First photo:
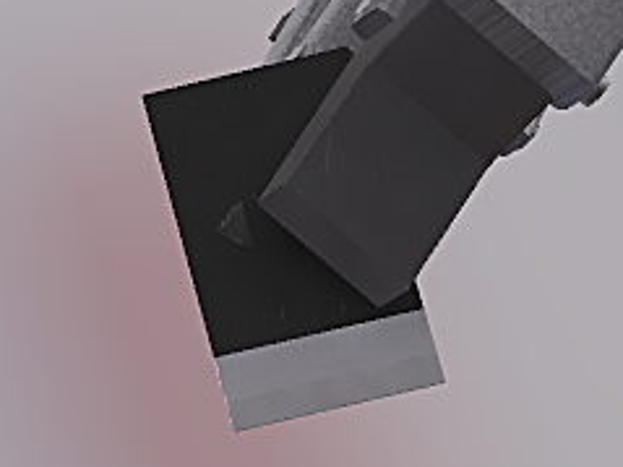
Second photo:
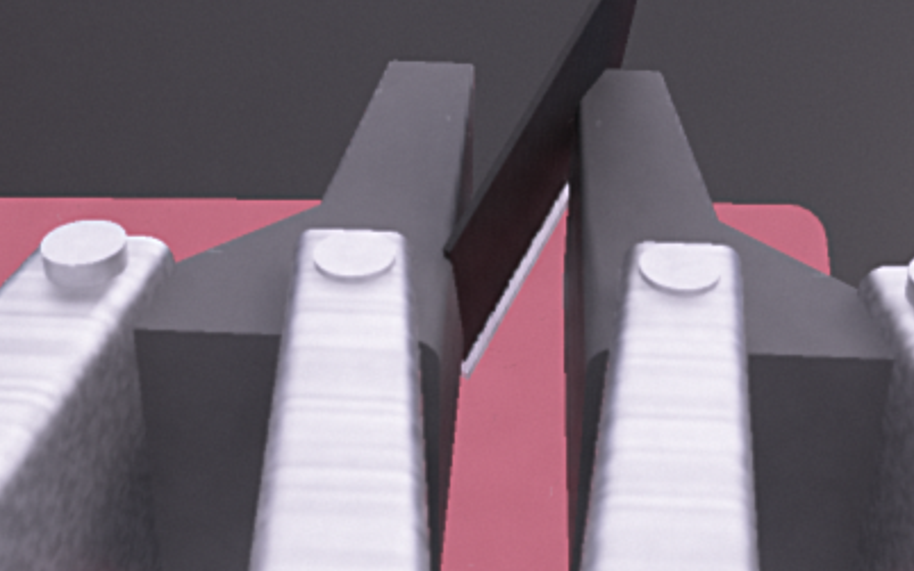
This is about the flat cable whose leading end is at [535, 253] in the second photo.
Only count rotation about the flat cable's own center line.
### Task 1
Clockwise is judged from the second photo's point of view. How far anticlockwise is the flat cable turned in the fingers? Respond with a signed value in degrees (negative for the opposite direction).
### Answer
-27

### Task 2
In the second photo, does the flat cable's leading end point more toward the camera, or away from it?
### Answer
away

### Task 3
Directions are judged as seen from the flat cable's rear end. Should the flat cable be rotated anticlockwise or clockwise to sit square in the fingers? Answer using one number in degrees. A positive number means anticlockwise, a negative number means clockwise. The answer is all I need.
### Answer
+27
